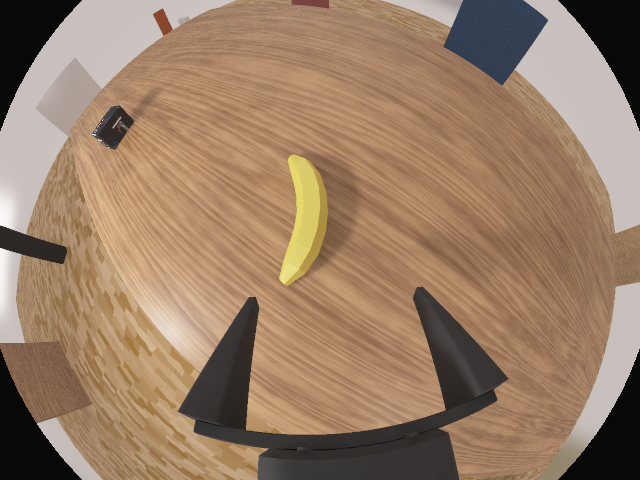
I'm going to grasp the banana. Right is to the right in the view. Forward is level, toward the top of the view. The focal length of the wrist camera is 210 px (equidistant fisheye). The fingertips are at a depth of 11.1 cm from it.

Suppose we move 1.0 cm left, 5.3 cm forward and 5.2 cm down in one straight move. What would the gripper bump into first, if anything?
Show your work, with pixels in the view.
Path of the gripper's tip: (338, 300) to (319, 231)
Height above the table: 7.3 cm to 2.1 cm
Nothing is in the way.
Answer: Nothing

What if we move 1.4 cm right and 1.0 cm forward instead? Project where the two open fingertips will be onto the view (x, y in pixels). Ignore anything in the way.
(282, 285) and (433, 274)
